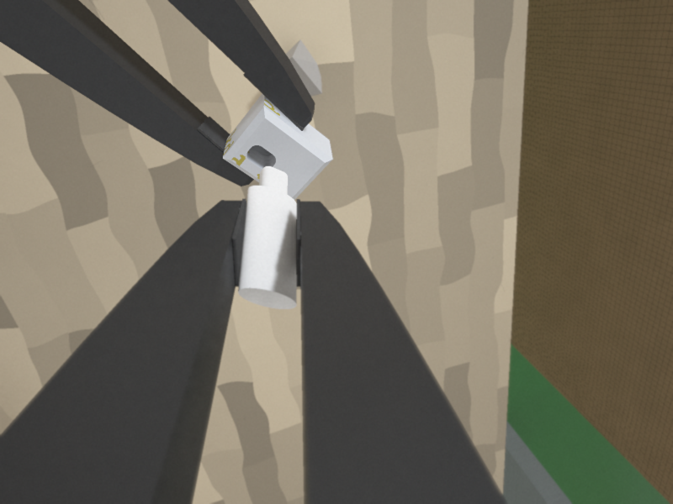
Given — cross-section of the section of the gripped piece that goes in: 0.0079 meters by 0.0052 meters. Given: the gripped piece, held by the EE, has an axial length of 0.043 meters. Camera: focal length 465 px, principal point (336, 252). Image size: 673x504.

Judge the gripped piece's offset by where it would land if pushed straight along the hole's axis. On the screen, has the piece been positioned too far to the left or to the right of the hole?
It has been positioned too far to the right.
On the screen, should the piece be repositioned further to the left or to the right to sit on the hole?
It should be repositioned further to the left.
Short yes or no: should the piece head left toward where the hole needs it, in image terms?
Yes
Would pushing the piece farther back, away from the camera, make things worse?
No
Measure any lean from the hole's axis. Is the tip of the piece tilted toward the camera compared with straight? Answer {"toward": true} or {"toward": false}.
{"toward": true}
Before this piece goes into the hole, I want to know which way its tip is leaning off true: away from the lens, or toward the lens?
Toward the lens
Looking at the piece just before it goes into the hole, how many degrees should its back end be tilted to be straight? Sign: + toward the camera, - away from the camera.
+12°
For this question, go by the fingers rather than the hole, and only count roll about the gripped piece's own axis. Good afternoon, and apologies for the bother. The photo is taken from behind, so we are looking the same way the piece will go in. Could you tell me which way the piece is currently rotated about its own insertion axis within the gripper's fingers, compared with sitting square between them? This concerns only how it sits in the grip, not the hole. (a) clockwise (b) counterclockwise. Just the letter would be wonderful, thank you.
a
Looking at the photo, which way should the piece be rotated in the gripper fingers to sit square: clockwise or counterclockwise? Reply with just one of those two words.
counterclockwise
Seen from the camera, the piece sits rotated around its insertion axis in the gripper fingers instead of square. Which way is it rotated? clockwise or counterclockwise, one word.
clockwise
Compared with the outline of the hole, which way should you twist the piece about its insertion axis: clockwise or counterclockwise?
Twist it clockwise.
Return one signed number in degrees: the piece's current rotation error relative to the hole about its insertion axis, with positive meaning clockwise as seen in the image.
-11
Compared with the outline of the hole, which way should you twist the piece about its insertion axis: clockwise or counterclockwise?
Twist it clockwise.
